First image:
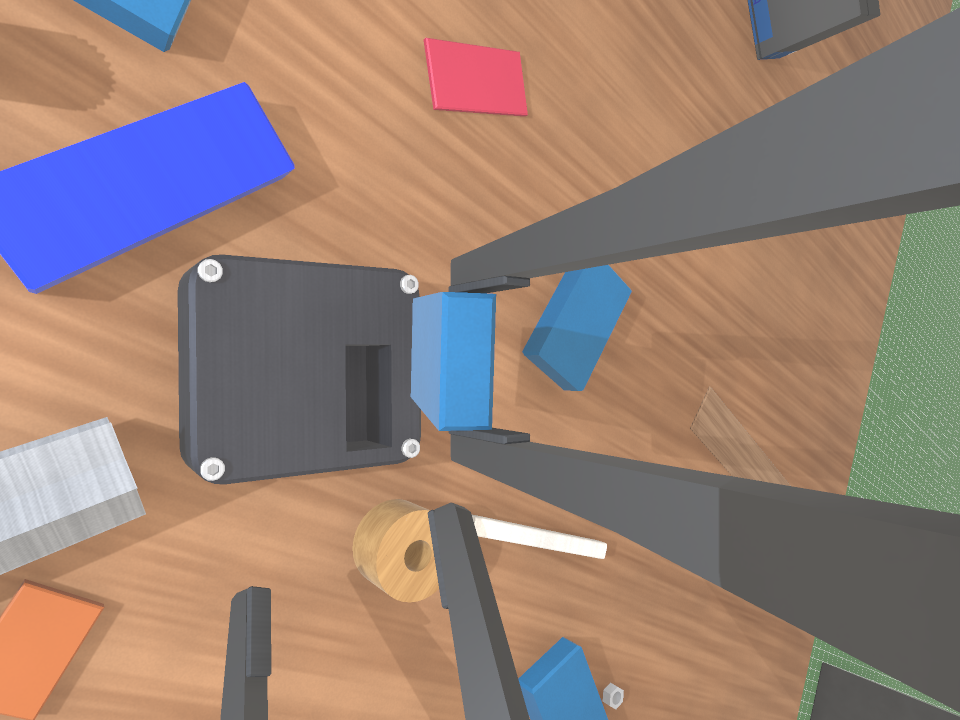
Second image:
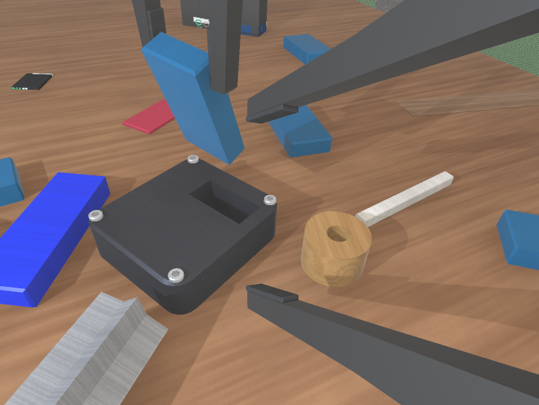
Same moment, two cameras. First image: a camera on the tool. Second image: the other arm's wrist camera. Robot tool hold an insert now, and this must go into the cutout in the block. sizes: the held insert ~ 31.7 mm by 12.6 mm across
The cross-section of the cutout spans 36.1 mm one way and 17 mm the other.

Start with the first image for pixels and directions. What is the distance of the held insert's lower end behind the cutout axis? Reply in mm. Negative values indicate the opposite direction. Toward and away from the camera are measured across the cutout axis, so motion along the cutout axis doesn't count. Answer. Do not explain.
11.0
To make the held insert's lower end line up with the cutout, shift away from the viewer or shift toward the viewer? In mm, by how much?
11.0 mm toward
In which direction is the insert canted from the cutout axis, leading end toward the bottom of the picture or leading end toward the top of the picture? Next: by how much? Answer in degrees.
5 degrees up
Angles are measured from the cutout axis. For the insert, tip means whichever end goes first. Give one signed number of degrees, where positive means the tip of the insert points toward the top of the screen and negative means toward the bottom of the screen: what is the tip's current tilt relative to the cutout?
5
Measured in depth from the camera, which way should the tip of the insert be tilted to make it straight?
Toward the camera
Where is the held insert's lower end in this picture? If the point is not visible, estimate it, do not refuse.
[430, 348]
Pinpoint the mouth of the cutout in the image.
[369, 397]
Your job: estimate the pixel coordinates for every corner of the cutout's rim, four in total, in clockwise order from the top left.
[345, 344], [391, 344], [392, 447], [346, 451]
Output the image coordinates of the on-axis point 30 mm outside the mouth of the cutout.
[410, 402]
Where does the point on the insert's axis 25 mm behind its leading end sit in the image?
[443, 352]
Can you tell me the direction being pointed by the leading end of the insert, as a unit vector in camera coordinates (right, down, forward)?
[-0.22, -0.07, 0.97]
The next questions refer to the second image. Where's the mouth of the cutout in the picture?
[224, 200]
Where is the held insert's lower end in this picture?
[215, 145]
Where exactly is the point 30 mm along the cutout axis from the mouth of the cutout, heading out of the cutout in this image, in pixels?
[221, 152]
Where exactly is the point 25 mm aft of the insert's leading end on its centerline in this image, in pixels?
[202, 112]
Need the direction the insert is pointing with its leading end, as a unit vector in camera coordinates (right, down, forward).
[0.14, 0.49, 0.86]
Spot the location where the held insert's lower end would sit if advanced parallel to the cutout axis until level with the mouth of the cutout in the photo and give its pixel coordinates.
[217, 178]
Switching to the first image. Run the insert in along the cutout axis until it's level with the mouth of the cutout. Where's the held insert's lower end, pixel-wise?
[400, 349]
